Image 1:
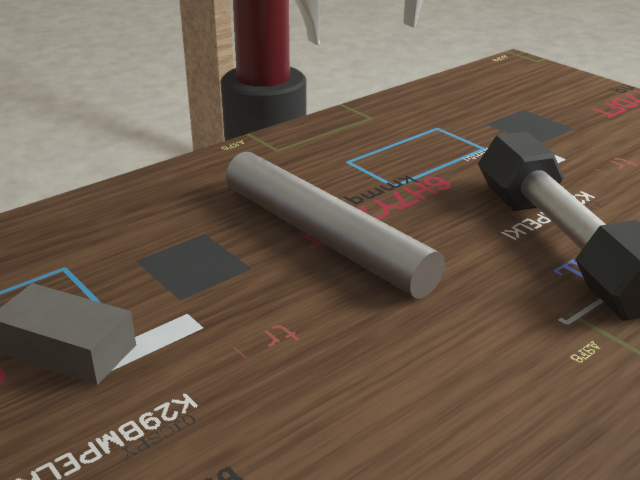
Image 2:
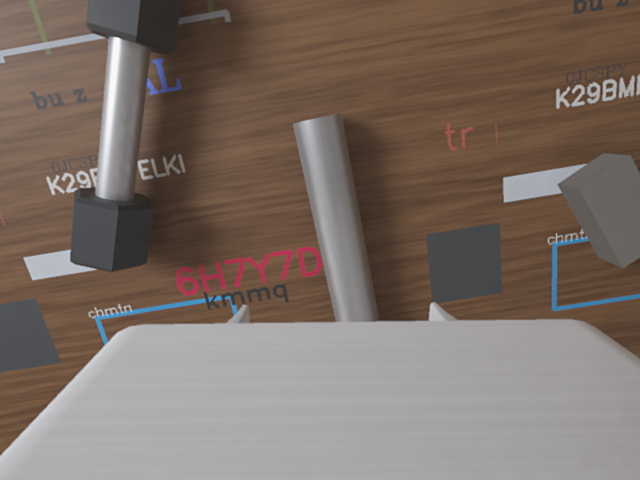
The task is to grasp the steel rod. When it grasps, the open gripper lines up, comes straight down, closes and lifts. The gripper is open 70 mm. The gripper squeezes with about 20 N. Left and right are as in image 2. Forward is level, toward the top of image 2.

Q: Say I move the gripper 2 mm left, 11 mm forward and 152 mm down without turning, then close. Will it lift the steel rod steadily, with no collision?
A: No
